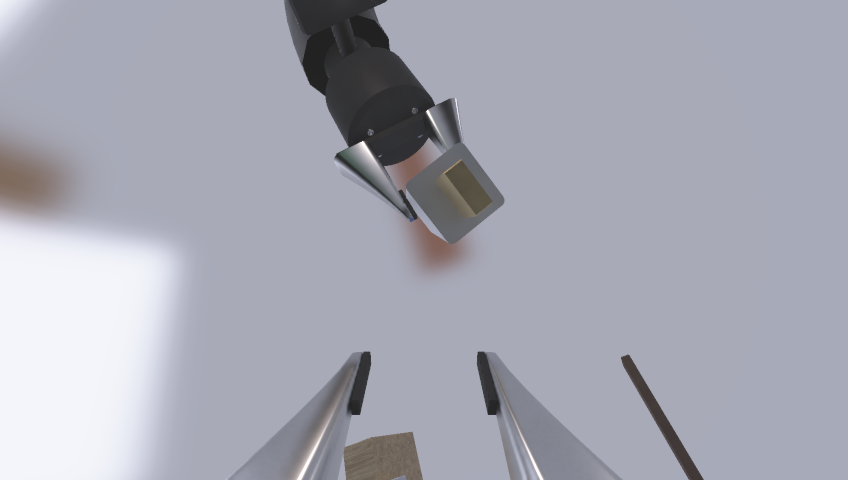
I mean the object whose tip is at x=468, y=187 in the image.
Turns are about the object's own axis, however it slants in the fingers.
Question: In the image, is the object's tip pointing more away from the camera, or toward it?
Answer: Toward

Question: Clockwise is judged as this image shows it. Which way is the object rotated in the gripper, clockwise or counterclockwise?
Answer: Counterclockwise
